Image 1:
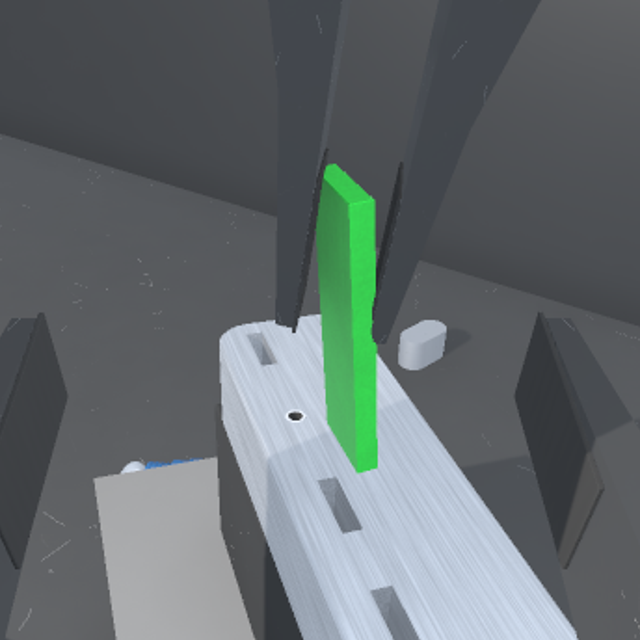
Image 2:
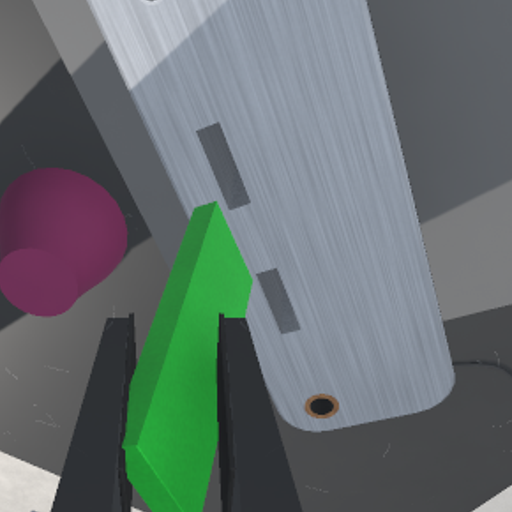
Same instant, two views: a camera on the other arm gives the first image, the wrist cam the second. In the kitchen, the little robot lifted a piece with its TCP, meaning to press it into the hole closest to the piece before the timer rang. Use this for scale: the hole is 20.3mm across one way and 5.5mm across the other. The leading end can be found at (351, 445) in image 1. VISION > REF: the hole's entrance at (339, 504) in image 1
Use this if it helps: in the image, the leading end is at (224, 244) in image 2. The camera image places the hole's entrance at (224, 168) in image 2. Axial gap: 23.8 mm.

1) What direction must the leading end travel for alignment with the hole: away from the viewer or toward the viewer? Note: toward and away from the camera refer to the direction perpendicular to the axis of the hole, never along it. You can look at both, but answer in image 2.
toward

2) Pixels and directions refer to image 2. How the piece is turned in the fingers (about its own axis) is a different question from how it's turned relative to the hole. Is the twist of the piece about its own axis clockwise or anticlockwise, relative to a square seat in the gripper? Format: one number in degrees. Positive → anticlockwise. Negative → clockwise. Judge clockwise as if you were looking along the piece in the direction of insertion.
26

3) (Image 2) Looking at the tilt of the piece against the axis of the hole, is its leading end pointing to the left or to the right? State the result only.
right

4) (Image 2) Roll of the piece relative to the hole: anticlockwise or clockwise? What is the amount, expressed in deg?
anticlockwise, 1°

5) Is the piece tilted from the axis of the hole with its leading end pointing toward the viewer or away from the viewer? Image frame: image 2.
toward

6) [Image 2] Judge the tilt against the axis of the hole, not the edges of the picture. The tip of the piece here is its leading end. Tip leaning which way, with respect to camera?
Toward the camera.
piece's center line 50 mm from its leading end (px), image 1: (344, 250)
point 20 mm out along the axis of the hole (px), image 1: (343, 443)
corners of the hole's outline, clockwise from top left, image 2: (195, 130), (219, 121), (251, 203), (229, 210)
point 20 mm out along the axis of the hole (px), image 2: (217, 212)
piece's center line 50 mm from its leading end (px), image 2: (173, 422)
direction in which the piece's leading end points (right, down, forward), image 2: [0.20, -0.69, 0.69]
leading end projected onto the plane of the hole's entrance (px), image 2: (232, 190)
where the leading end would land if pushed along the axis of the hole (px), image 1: (345, 518)
